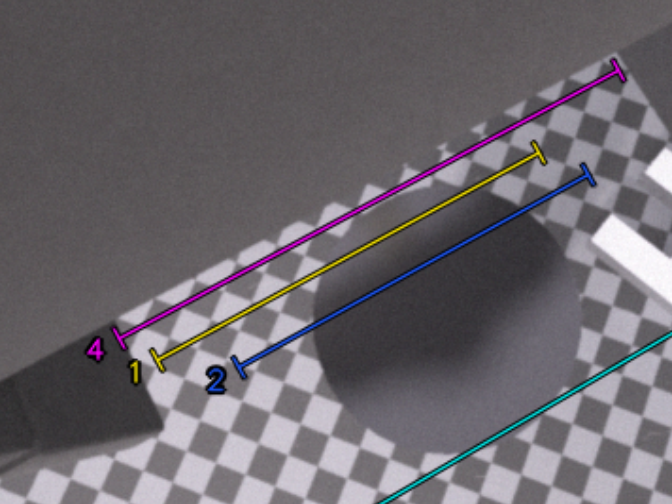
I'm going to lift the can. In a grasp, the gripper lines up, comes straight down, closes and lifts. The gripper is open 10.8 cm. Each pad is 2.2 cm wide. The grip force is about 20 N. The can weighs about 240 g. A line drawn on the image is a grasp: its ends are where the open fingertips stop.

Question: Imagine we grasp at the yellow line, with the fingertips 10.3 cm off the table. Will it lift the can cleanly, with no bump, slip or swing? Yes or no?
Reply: No
